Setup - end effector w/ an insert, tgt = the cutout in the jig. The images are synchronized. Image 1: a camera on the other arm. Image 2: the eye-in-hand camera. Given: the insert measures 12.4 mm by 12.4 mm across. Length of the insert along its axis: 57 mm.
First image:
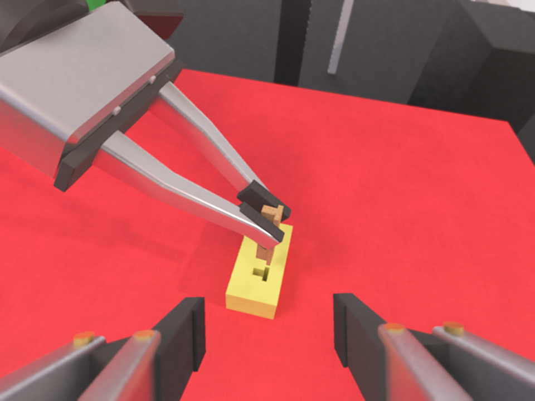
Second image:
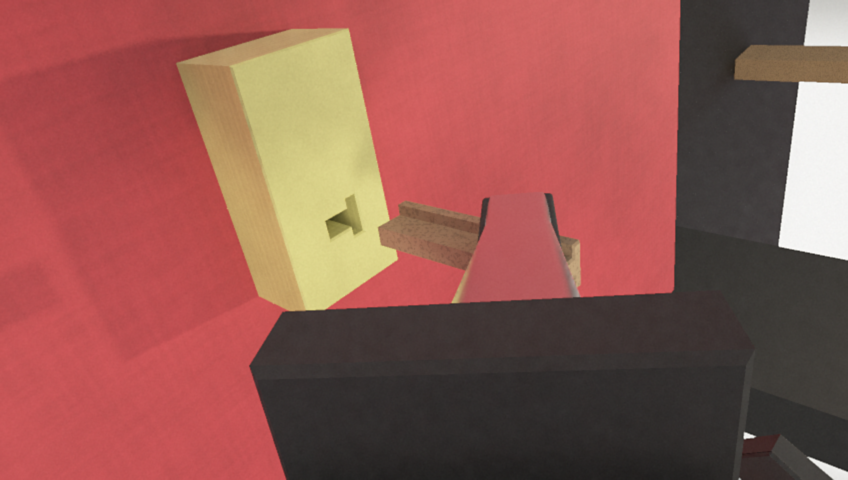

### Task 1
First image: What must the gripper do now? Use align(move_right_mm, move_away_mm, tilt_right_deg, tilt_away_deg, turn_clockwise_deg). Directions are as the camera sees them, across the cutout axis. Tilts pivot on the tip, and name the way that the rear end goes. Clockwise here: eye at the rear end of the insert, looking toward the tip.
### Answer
align(-1.5, -1.8, -1, 0, -3)
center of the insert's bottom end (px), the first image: (264, 257)
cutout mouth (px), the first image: (260, 272)
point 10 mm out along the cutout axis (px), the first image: (261, 266)
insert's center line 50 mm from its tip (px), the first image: (270, 217)
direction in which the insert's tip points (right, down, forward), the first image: [-0.10, 0.65, 0.75]
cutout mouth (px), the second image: (344, 221)
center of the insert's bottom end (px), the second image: (392, 227)
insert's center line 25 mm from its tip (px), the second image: (459, 245)
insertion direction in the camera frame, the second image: [-0.75, -0.21, 0.63]
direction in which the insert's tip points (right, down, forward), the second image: [-0.75, -0.21, 0.62]
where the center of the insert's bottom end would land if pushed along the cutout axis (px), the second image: (346, 214)
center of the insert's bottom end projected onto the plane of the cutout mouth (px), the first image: (262, 270)
